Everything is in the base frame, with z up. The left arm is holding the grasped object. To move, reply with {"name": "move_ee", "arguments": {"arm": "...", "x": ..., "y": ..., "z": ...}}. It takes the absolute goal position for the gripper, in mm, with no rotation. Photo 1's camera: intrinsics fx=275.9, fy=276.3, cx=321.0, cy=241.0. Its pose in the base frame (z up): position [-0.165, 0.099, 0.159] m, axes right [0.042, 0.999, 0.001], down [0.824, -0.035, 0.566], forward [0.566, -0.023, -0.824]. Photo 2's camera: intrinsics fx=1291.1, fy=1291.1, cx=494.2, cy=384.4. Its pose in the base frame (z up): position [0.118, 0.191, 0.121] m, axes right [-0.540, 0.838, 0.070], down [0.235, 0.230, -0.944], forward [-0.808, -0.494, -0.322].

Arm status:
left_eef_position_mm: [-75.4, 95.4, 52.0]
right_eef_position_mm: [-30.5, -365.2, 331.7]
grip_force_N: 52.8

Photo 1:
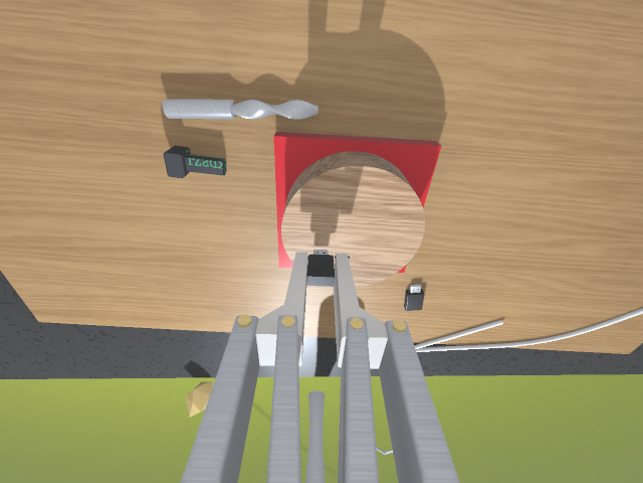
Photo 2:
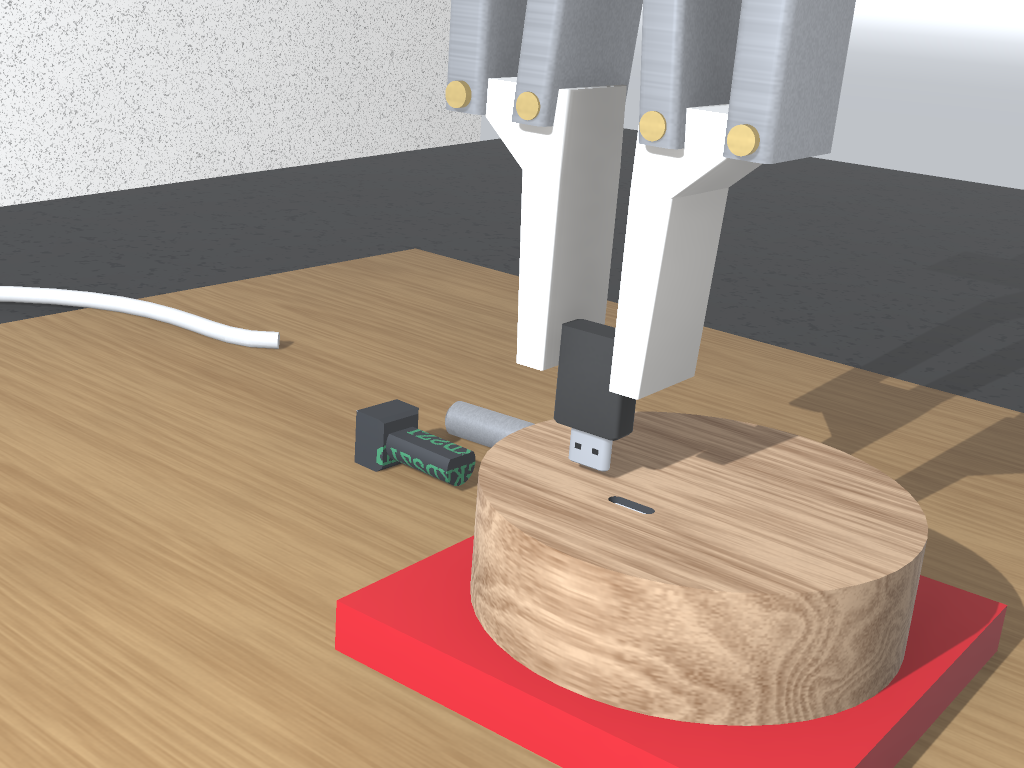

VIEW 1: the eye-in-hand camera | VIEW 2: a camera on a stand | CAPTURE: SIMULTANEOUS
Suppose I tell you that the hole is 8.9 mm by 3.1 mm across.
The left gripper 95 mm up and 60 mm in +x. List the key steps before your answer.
Now at [-75.4, 95.4, 52.0]
Move by [60.0, 0.0, 95.0]
x: -75.4 + 60.0 = -15.4
y: 95.4 + 0.0 = 95.4
z: 52.0 + 95.0 = 147.0
Answer: {"name": "move_ee", "arguments": {"arm": "left", "x": -15.4, "y": 95.4, "z": 147.0}}
